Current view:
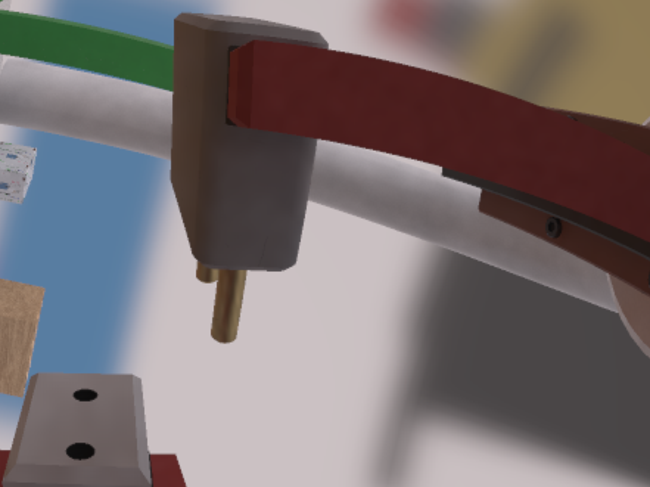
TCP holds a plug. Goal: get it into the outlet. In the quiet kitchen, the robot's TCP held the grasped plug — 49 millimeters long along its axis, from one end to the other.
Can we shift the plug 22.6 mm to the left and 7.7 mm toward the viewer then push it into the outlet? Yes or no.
No. Tilt the plug's rear end 13° away from the viewer, pivoting on its tip. Then make that move, and guide it straight in.

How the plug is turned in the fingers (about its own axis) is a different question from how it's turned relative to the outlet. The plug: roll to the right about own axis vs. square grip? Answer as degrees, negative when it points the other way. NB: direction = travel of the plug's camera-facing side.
0

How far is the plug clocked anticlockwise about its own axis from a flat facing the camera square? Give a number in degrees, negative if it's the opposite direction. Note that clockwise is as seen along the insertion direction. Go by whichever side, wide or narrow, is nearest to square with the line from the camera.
13

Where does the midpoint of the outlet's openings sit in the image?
(83, 420)

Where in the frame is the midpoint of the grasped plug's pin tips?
(214, 305)

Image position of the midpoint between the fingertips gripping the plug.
(198, 91)

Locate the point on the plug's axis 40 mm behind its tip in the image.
(235, 79)

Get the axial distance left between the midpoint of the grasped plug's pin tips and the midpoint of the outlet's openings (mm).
21.4 mm

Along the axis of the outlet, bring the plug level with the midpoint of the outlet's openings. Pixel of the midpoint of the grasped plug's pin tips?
(202, 407)

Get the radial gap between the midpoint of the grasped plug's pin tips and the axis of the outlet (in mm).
23.9 mm
